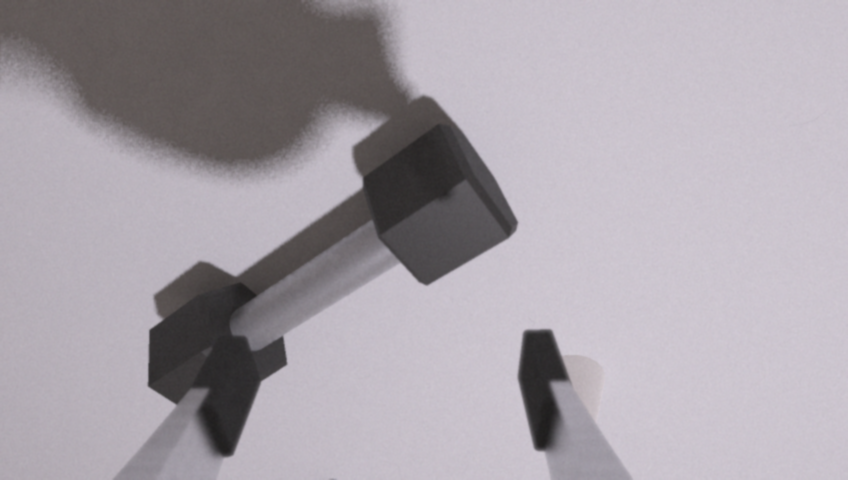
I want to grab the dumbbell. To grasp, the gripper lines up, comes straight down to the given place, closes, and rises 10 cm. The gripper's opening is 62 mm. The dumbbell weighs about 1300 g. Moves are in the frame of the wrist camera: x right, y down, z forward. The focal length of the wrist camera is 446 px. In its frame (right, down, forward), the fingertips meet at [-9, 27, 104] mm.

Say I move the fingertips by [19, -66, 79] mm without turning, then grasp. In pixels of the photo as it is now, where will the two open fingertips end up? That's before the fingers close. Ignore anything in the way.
[374, 147] and [525, 144]

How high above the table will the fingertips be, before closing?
24 mm

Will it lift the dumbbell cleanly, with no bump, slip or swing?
No

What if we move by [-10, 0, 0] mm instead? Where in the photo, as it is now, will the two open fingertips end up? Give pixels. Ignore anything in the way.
[212, 359] and [476, 354]

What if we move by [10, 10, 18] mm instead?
[317, 379] and [543, 375]

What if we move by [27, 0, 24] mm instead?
[379, 336] and [594, 332]
